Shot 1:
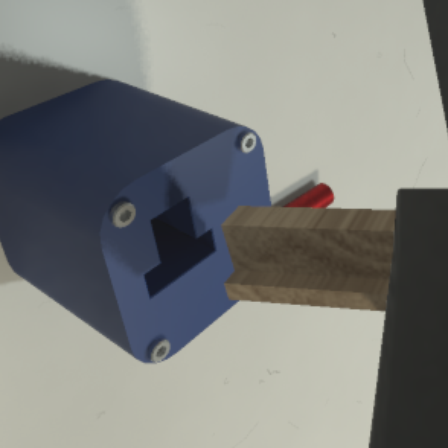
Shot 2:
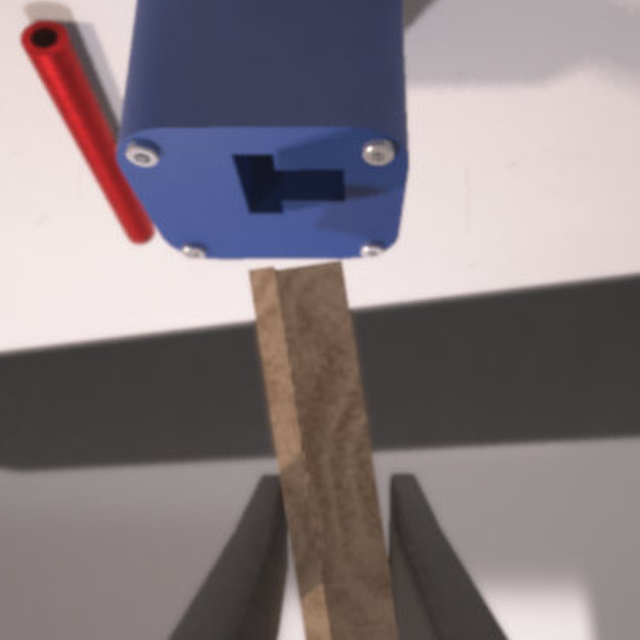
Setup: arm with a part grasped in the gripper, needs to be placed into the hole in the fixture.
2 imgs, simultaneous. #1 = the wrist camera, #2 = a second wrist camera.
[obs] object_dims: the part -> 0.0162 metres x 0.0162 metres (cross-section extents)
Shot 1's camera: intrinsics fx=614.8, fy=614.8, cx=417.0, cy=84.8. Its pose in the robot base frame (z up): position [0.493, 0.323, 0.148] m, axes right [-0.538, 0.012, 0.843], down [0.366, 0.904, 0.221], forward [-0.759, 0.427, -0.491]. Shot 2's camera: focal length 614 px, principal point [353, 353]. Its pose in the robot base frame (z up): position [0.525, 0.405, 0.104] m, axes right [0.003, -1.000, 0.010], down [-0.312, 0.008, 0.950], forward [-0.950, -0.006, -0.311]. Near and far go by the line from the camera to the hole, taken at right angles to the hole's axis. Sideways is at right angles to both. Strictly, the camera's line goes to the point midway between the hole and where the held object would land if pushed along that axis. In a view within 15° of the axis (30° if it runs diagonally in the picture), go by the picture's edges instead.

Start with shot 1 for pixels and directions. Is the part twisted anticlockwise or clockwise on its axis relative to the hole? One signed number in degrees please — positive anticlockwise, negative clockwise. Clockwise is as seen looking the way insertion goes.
-1

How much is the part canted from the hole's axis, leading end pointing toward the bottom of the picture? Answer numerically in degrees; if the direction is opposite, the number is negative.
19

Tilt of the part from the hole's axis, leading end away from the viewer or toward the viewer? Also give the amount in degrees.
toward, 4°

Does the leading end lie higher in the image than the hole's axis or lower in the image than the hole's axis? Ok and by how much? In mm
higher, 5.2 mm

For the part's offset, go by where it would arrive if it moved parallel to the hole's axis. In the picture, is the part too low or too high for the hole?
It's too high in the picture.

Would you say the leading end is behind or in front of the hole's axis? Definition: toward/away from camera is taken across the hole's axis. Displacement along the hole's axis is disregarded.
behind
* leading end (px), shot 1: [239, 245]
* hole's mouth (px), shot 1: [177, 241]
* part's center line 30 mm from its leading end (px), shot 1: [363, 251]
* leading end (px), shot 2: [297, 269]
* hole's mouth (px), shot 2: [293, 186]
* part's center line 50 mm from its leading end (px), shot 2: [339, 540]
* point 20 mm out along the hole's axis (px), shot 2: [290, 288]
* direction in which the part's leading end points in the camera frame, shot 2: [-0.15, -0.99, 0.00]
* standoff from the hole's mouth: 13.5 mm
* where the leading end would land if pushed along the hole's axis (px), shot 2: [298, 205]
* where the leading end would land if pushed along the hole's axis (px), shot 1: [198, 225]

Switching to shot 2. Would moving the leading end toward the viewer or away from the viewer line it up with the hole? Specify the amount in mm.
toward, 6.0 mm

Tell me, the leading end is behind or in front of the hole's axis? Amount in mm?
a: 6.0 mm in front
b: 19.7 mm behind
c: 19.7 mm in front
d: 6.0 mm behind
d
